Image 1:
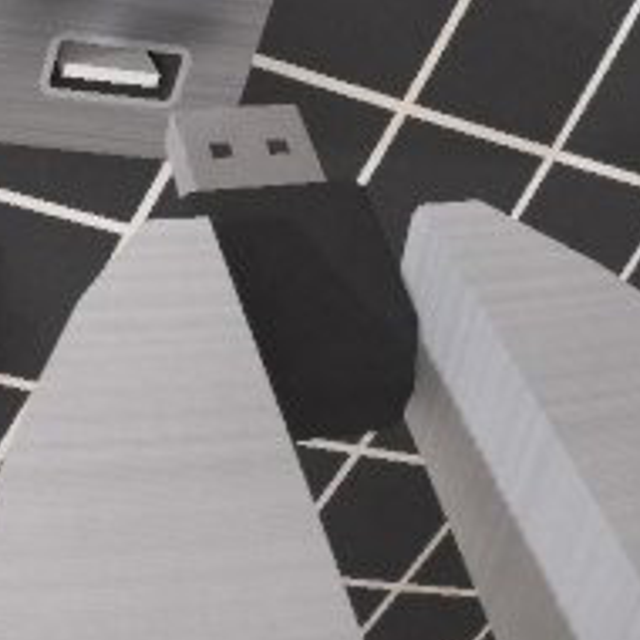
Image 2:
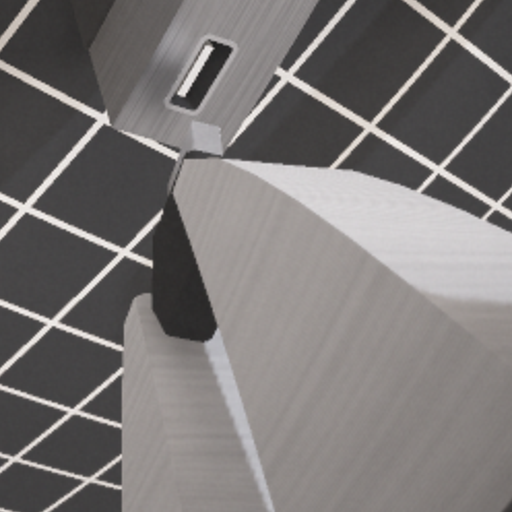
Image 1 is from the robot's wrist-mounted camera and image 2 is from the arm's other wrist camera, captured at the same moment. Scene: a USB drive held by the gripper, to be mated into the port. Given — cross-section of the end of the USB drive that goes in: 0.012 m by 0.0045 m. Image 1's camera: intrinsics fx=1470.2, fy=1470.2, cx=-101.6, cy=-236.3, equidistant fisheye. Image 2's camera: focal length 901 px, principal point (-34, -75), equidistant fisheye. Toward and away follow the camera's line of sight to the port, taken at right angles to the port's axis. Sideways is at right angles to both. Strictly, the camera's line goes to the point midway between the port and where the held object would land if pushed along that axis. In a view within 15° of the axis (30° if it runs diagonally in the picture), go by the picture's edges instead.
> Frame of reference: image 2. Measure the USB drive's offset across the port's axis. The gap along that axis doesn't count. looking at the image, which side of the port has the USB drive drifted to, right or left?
left
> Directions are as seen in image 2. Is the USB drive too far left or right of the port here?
left
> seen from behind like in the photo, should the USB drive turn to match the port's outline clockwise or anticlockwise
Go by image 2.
clockwise
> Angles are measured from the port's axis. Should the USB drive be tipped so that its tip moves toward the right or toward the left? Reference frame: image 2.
Its tip should move toward the left.
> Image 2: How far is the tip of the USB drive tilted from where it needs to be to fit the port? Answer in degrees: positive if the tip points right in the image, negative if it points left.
+9°
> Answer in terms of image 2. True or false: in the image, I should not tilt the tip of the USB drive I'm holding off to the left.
False
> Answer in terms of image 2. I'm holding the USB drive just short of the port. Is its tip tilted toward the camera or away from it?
Away from the camera.
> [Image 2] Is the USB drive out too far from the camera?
Yes
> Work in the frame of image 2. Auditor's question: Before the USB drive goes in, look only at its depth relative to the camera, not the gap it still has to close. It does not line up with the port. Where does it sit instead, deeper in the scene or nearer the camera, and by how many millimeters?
Deeper in the scene, 6.2 mm
